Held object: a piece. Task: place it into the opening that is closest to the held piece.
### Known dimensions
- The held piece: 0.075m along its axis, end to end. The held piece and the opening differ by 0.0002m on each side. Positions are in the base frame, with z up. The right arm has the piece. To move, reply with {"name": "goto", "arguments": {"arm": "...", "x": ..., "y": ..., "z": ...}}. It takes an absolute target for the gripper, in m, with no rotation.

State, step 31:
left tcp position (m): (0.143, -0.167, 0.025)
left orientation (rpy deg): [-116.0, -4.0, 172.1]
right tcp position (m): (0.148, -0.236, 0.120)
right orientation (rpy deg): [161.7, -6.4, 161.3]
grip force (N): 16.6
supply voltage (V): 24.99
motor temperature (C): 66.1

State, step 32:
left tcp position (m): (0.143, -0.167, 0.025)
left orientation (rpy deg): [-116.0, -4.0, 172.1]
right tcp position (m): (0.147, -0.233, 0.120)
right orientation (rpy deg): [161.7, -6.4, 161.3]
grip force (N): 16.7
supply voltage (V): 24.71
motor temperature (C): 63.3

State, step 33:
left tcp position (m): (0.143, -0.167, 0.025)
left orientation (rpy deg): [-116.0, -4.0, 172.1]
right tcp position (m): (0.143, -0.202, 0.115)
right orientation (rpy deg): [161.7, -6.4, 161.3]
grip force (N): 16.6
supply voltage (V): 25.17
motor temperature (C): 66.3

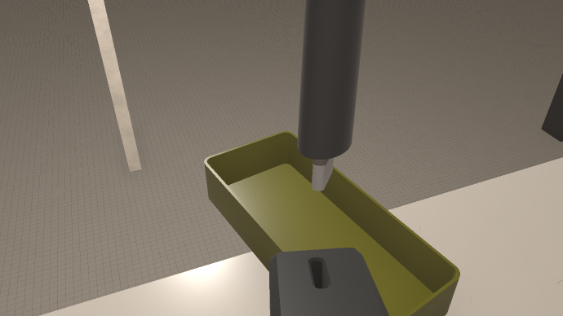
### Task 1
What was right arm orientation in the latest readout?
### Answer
[161.7, -6.4, 161.3]
